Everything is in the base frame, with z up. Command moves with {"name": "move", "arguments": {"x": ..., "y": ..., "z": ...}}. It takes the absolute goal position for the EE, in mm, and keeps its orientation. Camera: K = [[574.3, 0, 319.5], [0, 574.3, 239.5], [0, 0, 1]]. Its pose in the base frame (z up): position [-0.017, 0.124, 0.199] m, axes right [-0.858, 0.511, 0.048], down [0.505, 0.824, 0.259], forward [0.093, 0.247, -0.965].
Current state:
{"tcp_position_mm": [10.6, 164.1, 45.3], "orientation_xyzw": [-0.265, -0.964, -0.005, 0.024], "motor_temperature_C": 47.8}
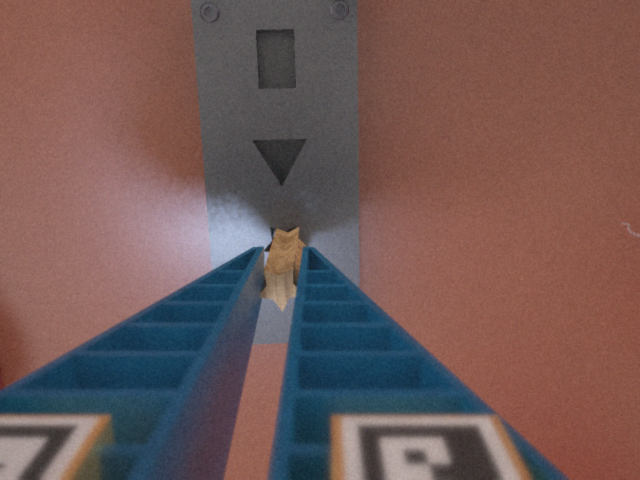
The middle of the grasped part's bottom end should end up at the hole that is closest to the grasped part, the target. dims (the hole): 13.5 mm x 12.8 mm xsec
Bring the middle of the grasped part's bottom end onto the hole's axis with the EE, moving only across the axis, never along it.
{"name": "move", "arguments": {"x": 12.3, "y": 163.7, "z": 45.3}}
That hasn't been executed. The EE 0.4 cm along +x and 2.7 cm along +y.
{"name": "move", "arguments": {"x": 14.6, "y": 191.1, "z": 45.3}}
